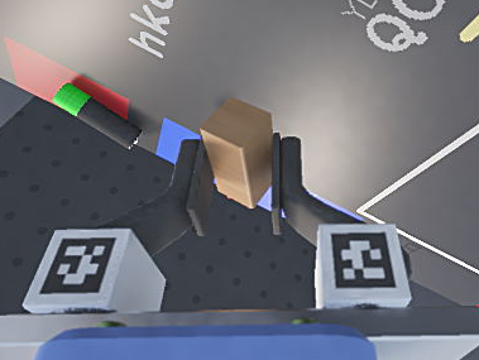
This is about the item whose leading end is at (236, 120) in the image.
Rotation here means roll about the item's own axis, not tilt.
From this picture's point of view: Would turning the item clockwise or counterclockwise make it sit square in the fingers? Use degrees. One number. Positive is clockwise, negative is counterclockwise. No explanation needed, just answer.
-31.9
